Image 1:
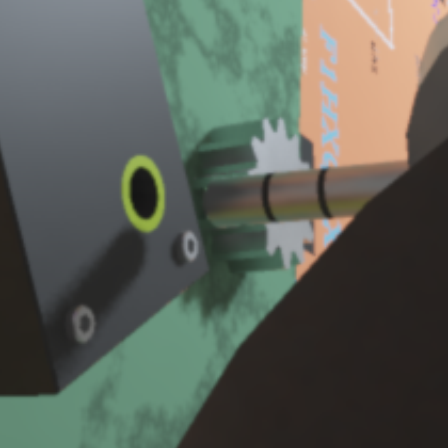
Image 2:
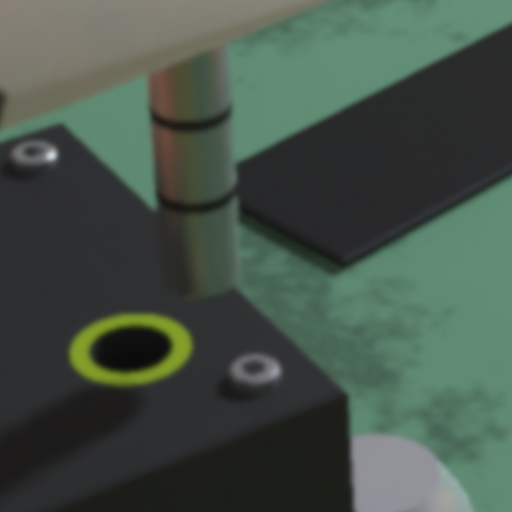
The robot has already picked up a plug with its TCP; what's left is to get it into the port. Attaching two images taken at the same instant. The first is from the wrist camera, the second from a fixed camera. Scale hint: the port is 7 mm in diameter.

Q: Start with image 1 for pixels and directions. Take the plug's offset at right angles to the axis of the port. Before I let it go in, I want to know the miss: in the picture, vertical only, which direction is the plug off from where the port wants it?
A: Down

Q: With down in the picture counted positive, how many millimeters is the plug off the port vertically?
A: 2.4 mm

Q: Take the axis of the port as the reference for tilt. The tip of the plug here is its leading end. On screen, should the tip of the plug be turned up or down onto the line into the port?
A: down

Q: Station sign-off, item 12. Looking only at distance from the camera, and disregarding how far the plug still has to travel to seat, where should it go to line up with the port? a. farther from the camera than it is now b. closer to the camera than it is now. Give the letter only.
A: b

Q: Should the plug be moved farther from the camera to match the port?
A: No

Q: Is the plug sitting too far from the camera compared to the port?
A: Yes
